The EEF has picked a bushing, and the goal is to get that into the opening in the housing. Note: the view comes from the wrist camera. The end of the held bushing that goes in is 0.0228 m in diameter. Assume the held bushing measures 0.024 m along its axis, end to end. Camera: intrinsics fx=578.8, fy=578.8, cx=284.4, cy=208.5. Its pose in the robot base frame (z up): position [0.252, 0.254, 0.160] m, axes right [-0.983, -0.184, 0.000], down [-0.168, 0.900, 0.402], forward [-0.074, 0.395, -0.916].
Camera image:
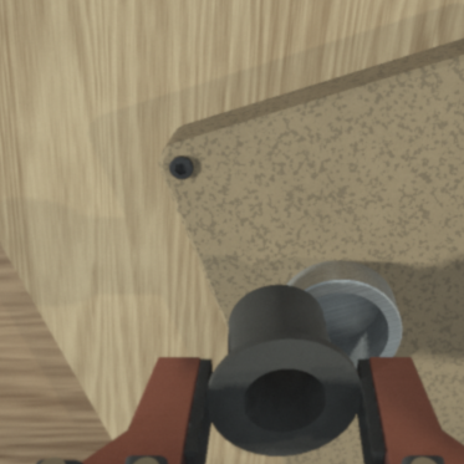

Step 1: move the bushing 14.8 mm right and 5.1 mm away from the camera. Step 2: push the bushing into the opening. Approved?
Not yet. Tilt the bushing's rear end 4 deg left and 3 deg toward the camera, pivoting on its leading end. Then make that move, and guide it straight in.
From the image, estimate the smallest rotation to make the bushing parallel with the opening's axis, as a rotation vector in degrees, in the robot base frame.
[2, 5, 0]
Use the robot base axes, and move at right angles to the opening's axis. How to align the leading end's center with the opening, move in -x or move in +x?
-x
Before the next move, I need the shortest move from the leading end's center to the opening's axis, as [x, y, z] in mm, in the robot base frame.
[-15.6, 1.2, 0.0]
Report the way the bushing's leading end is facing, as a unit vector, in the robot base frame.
[0.09, -0.03, -1.00]
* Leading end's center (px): (276, 325)
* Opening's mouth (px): (339, 335)
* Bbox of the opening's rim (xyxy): [290, 292, 388, 374]
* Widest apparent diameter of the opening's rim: 99 px
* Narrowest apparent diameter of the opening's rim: 81 px
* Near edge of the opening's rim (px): (337, 292)
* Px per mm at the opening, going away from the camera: 3.4
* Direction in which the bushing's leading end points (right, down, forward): [-0.08, -0.44, 0.89]
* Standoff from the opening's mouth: 1.7 mm
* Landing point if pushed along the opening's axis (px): (276, 320)
